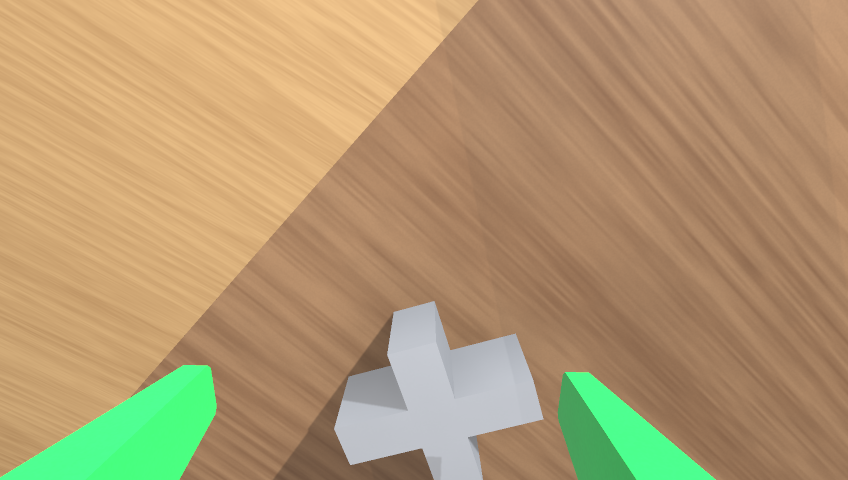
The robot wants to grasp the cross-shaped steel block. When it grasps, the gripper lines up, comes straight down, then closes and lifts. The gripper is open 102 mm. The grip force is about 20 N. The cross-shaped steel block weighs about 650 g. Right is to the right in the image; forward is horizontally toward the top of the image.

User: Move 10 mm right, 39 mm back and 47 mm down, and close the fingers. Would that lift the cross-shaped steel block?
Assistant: Yes

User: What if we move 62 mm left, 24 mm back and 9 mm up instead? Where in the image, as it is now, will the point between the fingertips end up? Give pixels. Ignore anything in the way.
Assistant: (172, 478)

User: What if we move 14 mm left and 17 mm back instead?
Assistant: (342, 438)
